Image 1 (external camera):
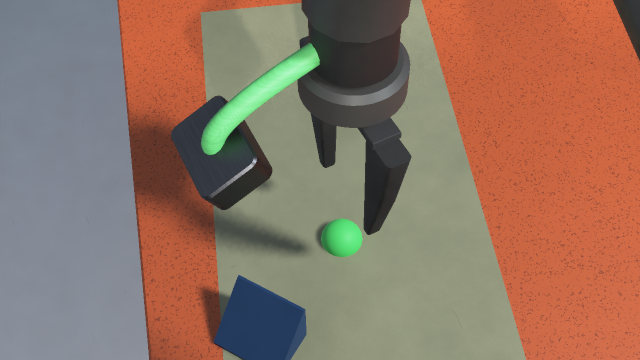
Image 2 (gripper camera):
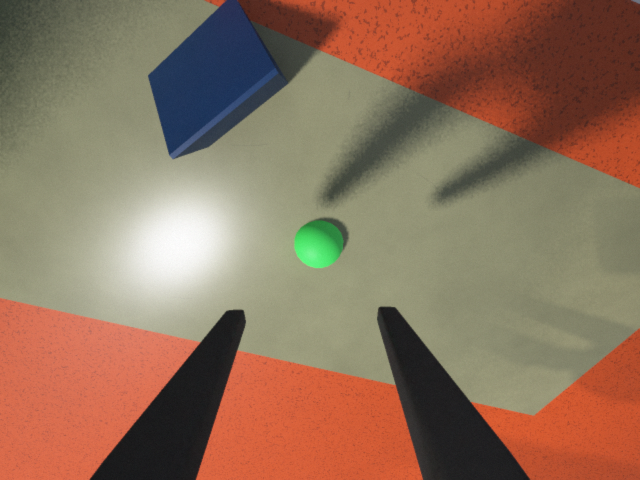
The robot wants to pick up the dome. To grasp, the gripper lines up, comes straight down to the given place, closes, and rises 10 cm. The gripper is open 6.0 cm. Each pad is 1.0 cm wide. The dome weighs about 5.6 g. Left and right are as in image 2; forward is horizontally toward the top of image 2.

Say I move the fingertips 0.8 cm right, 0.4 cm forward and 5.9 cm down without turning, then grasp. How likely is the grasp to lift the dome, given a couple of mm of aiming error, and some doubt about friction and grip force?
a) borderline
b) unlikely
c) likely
a
